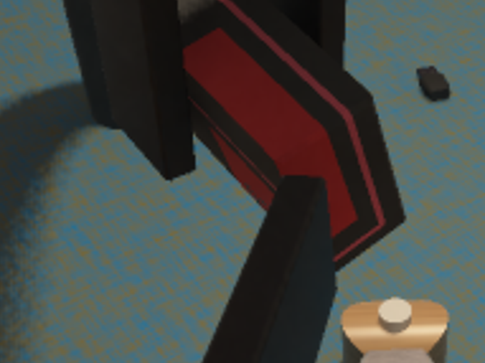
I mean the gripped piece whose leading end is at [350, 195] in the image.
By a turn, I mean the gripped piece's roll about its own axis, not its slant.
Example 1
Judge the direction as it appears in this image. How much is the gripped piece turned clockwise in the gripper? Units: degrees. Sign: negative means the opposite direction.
-16.1
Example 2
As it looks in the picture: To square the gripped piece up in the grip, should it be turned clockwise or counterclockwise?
Clockwise
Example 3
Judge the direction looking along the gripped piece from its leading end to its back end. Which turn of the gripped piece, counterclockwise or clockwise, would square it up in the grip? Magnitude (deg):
16.1 degrees clockwise
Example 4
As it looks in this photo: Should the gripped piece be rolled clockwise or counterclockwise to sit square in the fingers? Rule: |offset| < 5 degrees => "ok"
Clockwise
